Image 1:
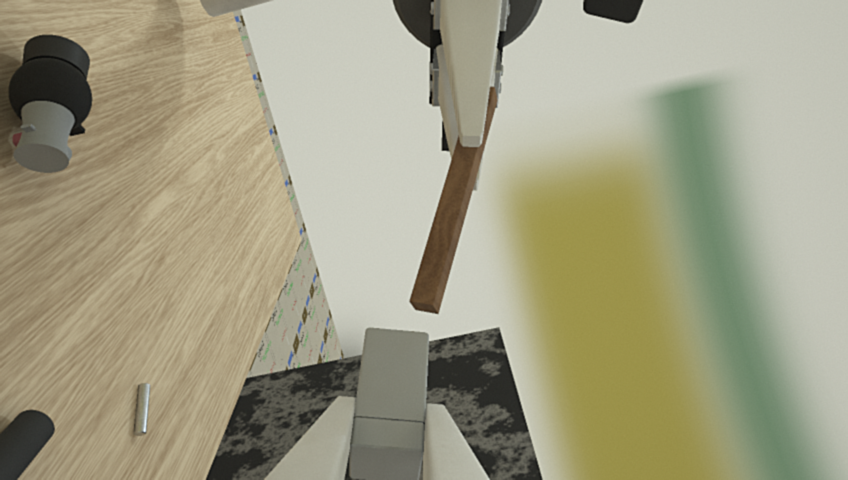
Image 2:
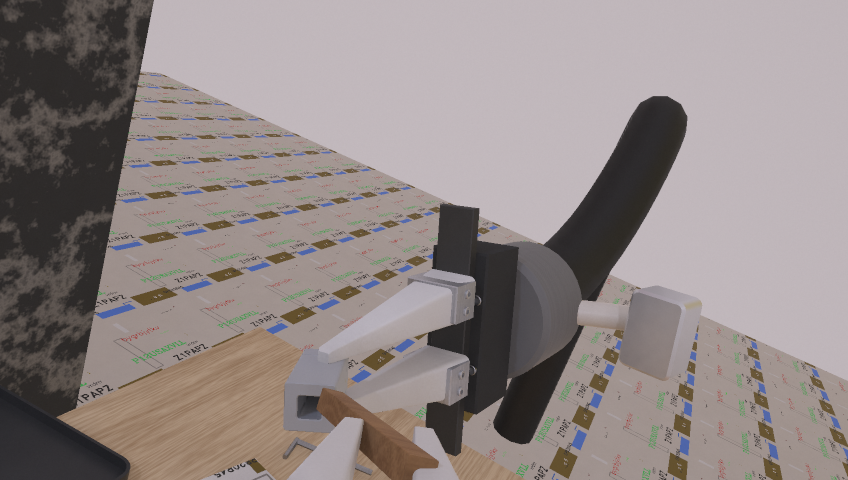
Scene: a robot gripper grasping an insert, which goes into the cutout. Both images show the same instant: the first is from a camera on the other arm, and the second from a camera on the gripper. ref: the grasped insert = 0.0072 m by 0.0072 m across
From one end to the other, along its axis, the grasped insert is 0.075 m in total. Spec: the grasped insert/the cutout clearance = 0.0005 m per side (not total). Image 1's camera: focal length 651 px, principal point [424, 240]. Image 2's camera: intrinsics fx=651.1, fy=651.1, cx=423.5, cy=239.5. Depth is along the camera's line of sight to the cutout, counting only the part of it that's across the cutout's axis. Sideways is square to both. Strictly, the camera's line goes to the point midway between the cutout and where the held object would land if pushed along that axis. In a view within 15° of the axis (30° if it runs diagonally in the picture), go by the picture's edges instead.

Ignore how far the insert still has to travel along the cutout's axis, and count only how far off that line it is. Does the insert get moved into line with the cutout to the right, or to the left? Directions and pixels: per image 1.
left

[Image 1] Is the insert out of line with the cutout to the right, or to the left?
right

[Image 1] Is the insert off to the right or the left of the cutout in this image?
The right

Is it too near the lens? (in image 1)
Yes

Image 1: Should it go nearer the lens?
No

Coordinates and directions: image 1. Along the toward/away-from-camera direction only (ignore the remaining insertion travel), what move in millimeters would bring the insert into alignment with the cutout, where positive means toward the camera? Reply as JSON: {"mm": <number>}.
{"mm": -7.7}

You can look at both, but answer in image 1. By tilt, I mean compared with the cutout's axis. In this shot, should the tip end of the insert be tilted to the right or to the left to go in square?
It should be tilted to the right.

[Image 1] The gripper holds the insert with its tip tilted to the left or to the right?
The tip is tilted to the left.

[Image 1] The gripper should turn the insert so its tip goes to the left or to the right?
So the tip goes to the right.

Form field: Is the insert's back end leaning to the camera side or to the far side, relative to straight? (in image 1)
The back end leans 23° to the camera side.

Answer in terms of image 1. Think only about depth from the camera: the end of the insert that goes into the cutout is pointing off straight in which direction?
Away from the camera

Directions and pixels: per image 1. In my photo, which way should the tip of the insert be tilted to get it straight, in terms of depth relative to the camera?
Toward the camera
